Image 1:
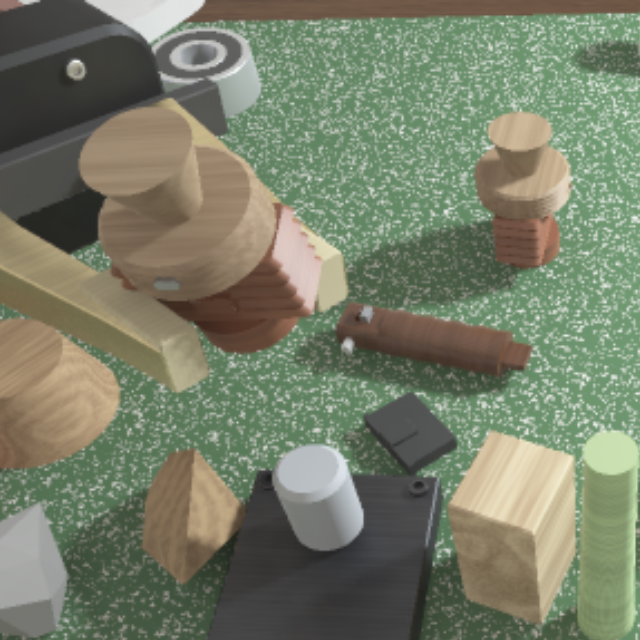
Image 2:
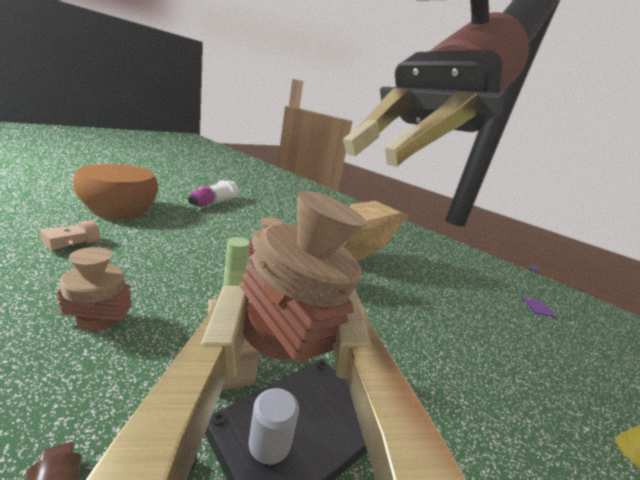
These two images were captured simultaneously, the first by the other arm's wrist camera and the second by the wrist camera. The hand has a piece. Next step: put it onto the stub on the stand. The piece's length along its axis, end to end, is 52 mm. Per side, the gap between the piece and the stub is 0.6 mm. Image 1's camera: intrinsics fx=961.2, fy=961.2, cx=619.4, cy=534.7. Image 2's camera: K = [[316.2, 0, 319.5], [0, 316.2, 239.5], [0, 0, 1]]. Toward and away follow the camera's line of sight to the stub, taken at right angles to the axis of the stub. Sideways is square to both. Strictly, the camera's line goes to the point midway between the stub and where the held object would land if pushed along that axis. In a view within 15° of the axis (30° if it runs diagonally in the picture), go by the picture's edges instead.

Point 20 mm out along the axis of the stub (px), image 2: (283, 373)
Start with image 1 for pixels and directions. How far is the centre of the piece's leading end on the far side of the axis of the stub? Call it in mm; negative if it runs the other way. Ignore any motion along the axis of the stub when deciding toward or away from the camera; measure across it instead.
11.2
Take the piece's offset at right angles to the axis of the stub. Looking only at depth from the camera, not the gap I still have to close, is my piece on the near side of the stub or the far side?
It's on the far side.
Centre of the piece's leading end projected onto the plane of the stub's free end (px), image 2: (261, 422)
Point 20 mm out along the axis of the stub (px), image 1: (290, 423)
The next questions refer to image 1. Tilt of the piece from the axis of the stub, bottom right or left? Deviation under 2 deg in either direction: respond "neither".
Right
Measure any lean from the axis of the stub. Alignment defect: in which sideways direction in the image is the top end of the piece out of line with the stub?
Left
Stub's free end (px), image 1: (308, 468)
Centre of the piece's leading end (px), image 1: (252, 310)
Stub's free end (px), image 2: (277, 404)
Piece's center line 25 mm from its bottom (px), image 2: (300, 277)
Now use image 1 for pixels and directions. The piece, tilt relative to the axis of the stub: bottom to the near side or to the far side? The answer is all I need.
Far side
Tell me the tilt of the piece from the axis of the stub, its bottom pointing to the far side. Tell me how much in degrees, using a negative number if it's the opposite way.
6
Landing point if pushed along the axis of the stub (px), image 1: (302, 439)
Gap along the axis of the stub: 50.0 mm
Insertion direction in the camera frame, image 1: [-0.03, 0.55, 0.83]
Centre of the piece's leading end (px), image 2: (276, 332)
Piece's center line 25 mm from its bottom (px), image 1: (203, 242)
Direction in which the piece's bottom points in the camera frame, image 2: [-0.39, 0.85, 0.35]
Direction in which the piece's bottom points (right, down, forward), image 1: [0.10, 0.40, 0.91]
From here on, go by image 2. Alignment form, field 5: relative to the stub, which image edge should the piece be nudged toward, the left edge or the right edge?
Right edge
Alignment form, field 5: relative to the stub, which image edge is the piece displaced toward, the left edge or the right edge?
Left edge
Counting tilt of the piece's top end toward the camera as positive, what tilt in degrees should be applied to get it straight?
2°
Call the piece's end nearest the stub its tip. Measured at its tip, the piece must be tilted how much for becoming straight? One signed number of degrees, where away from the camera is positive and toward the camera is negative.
+2°
